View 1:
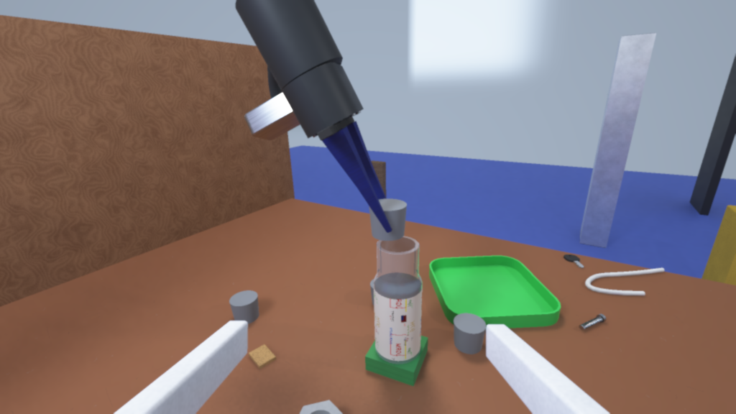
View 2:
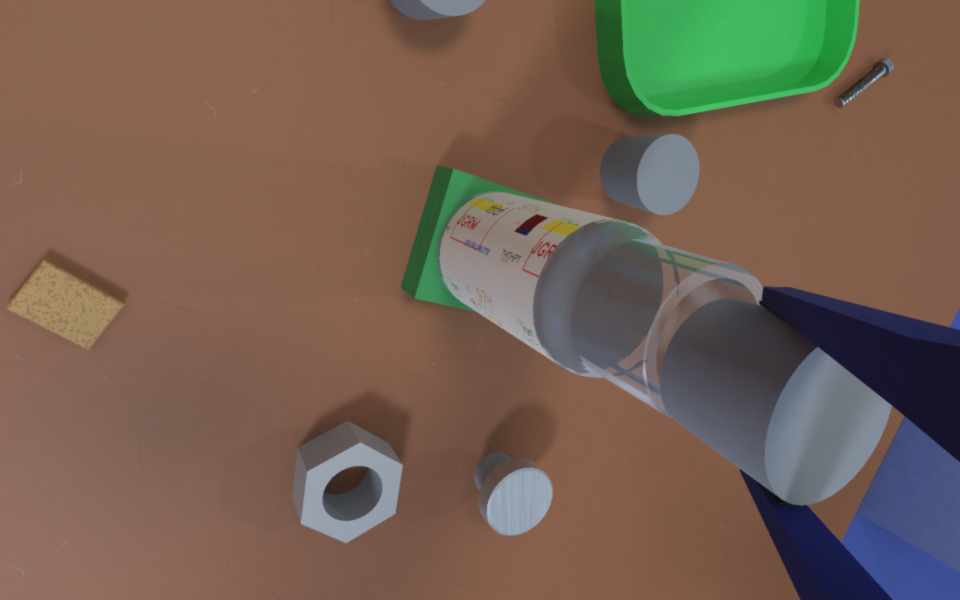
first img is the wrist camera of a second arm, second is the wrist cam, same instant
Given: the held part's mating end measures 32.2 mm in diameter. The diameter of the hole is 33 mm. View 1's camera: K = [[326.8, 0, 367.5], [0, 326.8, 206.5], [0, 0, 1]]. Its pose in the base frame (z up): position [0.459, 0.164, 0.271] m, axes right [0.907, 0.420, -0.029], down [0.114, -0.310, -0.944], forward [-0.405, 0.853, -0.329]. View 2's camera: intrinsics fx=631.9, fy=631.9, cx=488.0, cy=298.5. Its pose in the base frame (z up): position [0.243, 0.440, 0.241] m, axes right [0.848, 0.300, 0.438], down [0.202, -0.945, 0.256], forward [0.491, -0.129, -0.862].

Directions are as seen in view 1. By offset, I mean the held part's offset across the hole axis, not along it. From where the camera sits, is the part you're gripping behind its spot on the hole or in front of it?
Behind
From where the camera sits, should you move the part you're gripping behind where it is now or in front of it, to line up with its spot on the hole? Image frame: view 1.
In front
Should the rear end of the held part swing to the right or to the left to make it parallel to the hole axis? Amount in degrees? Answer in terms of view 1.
0°
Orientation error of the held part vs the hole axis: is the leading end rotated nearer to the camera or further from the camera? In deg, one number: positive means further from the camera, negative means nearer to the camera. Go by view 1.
0
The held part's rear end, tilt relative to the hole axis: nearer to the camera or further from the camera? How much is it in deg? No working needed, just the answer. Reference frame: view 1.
0°
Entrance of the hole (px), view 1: (397, 244)
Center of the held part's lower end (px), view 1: (388, 234)
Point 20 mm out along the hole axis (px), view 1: (397, 224)
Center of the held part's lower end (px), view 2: (713, 364)
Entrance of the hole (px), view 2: (710, 345)
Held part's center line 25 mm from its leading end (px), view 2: (813, 410)
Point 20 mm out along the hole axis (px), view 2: (780, 375)
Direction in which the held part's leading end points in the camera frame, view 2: [-0.44, -0.26, 0.86]
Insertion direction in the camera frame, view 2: [-0.44, -0.26, 0.86]
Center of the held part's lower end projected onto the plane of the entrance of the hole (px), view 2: (681, 349)
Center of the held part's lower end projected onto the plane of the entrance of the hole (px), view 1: (388, 243)
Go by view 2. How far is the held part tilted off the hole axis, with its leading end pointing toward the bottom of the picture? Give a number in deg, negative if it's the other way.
0
